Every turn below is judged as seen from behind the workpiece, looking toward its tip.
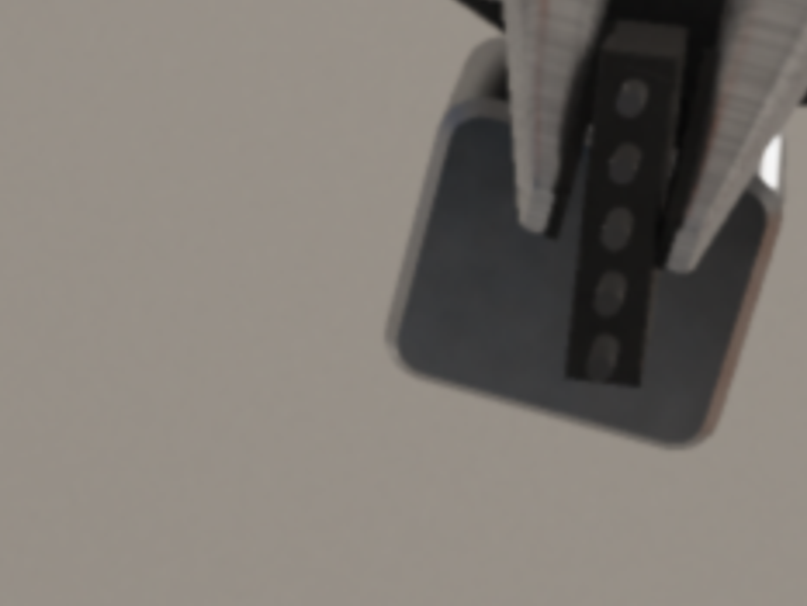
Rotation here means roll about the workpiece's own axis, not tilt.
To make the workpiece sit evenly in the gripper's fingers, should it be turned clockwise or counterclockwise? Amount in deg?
counterclockwise, 9 degrees
